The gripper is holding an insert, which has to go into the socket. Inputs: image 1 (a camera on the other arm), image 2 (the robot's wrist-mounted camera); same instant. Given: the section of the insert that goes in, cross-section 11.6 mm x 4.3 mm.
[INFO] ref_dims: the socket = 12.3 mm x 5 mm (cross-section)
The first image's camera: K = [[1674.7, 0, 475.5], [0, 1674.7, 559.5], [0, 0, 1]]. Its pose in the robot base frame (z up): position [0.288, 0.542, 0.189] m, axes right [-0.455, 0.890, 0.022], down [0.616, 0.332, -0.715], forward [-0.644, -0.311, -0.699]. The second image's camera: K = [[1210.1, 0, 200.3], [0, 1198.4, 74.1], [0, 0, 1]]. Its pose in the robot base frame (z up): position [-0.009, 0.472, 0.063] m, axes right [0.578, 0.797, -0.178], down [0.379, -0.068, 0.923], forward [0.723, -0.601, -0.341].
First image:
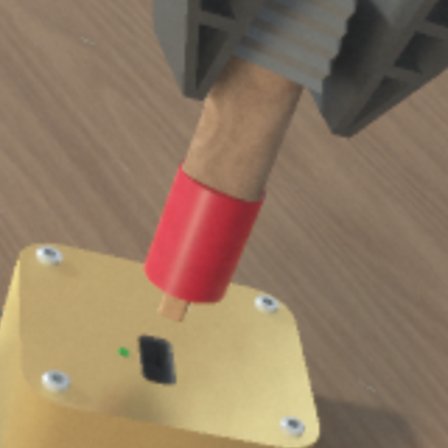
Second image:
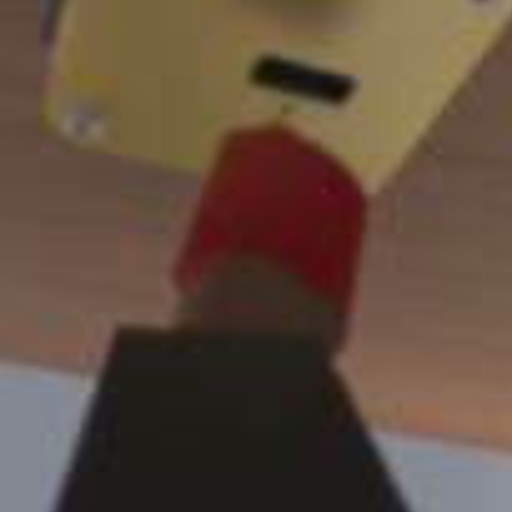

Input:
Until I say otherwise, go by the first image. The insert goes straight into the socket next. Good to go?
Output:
Not yet. Swing the insert's tail end 12° closer to the camera, pivoting on its leading end. Twist it 18° counterclockwise, as seen from its tail end. Then push it straight in.
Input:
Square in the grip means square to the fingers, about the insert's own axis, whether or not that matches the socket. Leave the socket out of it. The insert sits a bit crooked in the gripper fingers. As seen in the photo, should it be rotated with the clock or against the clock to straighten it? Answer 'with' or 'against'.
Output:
against
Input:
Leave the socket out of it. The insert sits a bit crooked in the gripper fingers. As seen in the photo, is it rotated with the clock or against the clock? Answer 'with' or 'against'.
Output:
with
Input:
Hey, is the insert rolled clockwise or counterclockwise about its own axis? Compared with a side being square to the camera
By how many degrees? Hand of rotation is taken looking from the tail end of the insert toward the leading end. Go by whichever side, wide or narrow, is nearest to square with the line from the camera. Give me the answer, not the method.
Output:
2° clockwise
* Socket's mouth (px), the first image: (157, 359)
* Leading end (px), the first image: (174, 308)
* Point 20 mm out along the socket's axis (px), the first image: (190, 265)
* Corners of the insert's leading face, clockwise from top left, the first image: (167, 293), (190, 303), (181, 323), (157, 313)
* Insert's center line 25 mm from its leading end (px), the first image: (226, 172)
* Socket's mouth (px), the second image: (302, 81)
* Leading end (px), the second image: (300, 150)
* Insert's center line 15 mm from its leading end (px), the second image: (276, 243)
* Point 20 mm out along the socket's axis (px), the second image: (300, 212)
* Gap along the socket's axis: 11.0 mm
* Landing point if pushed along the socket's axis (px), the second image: (301, 81)
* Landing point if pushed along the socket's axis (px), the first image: (156, 359)
